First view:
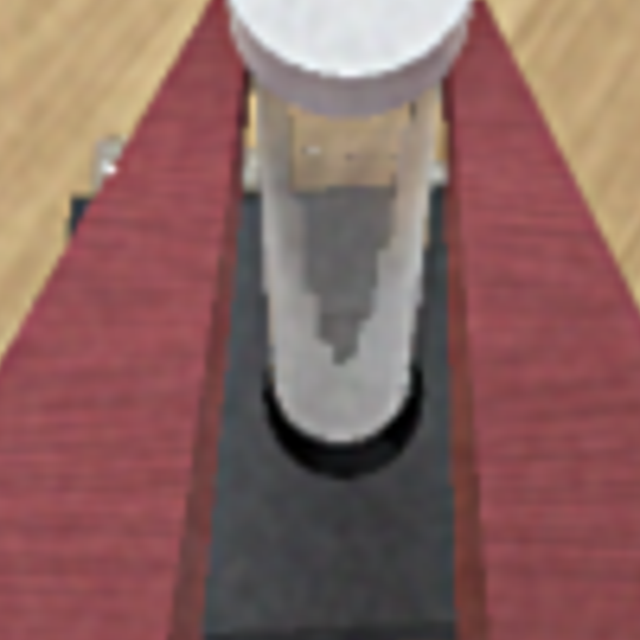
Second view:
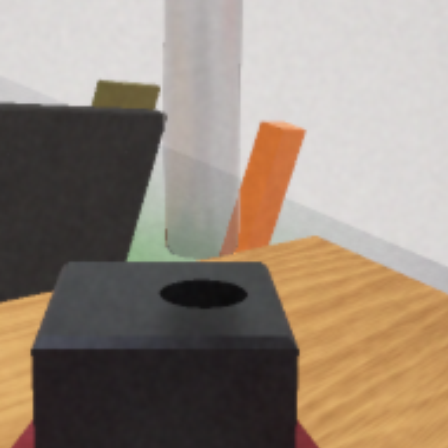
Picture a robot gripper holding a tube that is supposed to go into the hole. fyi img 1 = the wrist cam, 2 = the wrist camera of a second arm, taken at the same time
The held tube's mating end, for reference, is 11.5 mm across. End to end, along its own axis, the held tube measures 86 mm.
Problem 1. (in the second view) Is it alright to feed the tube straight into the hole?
Yes. It's lined up and straight, so push it straight in.
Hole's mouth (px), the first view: (344, 393)
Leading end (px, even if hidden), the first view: (341, 371)
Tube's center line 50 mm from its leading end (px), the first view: (345, 173)
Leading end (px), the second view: (201, 249)
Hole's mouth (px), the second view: (203, 293)
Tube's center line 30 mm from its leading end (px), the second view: (202, 55)
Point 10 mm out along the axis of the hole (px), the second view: (203, 232)
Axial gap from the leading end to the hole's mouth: 0.0072 m
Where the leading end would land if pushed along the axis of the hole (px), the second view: (201, 293)
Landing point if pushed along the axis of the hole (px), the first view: (340, 393)
